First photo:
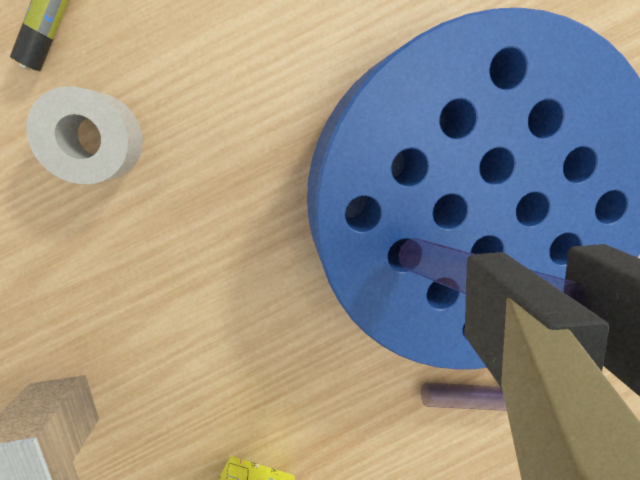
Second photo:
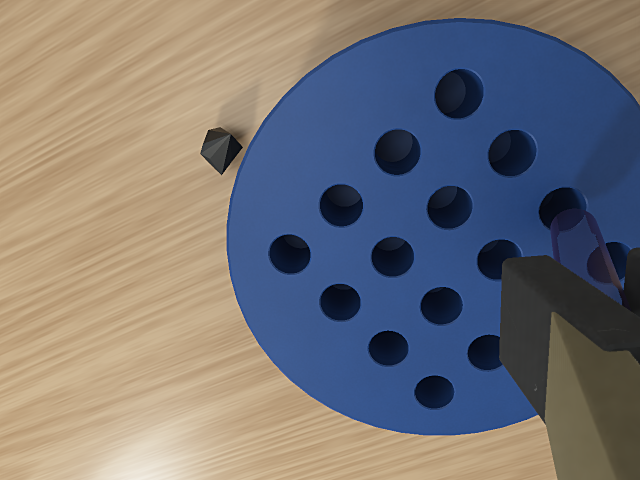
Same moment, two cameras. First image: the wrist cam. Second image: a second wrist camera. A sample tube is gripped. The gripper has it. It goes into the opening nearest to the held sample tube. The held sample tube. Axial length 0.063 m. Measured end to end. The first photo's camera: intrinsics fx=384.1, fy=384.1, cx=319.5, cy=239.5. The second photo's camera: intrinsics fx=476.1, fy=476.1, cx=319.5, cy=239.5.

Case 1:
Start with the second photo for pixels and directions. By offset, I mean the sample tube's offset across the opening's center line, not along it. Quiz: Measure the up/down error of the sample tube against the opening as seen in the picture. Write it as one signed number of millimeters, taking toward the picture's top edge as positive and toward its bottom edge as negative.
-3.5 mm
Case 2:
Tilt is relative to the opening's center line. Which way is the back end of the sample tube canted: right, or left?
It's canted left.
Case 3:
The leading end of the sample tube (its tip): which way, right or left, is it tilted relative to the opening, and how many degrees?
Right, 17°
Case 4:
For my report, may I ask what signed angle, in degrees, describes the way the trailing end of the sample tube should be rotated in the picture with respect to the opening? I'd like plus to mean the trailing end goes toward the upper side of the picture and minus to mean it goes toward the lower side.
+4°
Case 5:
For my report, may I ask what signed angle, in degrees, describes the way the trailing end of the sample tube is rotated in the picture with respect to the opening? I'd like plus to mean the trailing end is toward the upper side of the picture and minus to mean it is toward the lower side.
-4°
